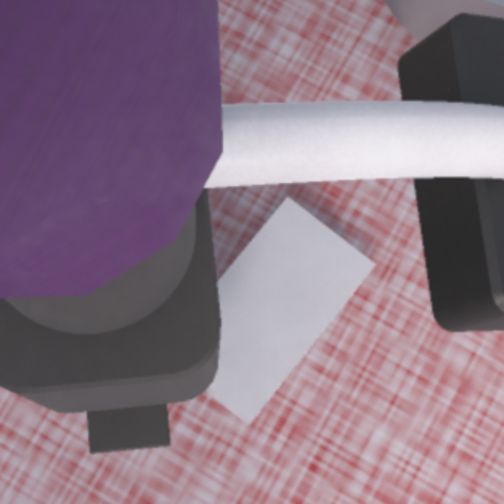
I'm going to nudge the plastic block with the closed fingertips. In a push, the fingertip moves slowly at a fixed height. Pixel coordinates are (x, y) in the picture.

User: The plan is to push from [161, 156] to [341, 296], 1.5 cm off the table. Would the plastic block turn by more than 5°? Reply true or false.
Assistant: true
